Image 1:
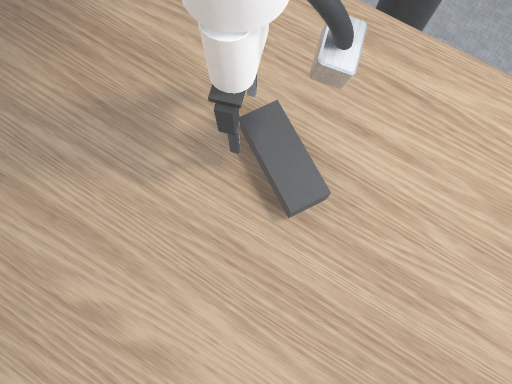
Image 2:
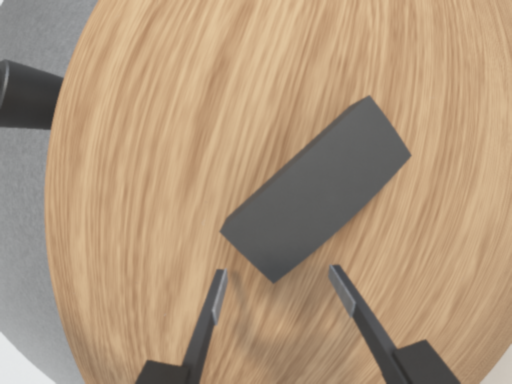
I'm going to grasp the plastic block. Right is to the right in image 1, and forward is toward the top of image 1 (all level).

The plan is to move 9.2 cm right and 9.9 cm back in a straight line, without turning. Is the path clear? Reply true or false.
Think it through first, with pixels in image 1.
Path of the gripper's tip: (243, 121) to (336, 214)
Height above the table: 2.8 cm to 2.8 cm
After 1.5 cm, a finger hits the plastic block at (264, 105).
Answer: false
